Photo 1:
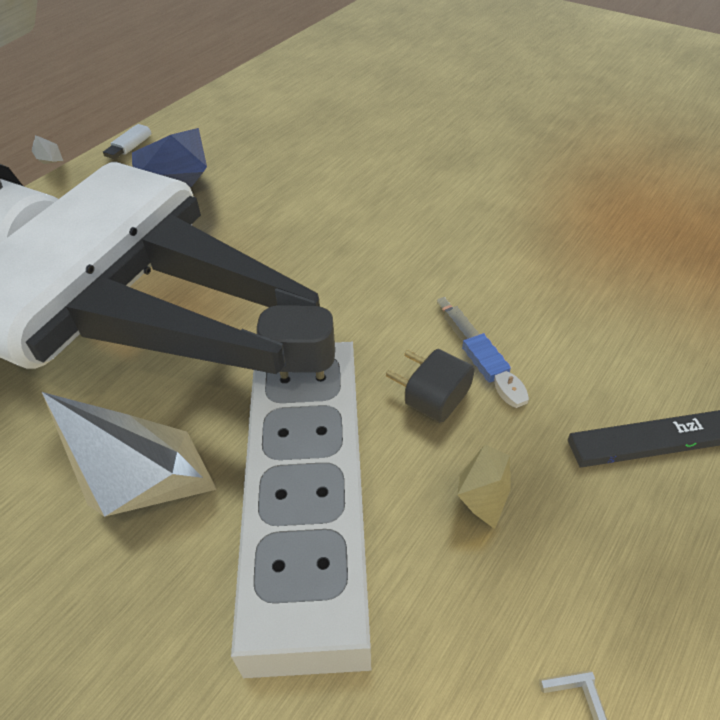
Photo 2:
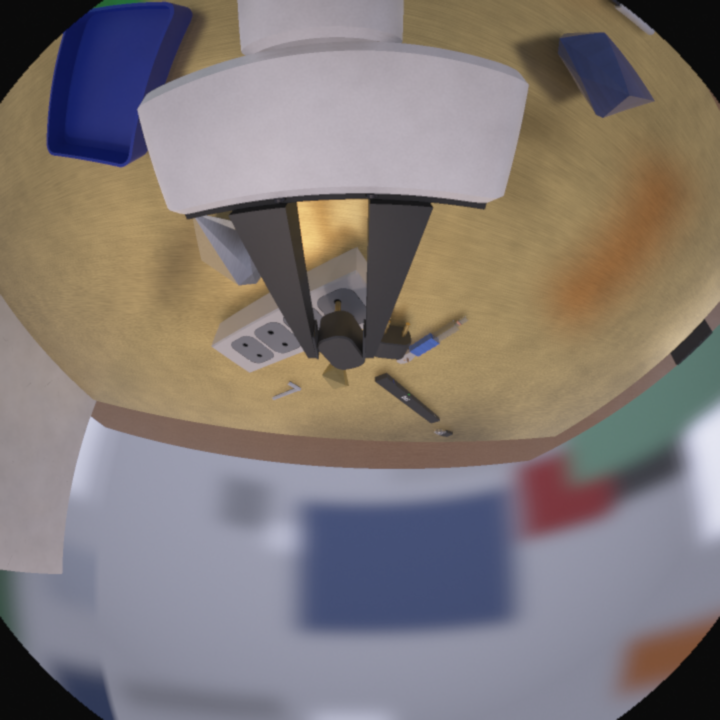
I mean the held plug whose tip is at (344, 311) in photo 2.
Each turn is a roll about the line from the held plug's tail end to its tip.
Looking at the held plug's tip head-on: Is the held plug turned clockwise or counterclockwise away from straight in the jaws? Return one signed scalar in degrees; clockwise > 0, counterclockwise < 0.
24
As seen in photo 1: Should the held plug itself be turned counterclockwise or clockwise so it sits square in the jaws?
clockwise
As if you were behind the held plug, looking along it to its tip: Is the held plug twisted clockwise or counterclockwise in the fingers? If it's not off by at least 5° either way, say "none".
counterclockwise
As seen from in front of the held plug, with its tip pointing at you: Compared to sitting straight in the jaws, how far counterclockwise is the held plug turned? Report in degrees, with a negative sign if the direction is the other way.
-24
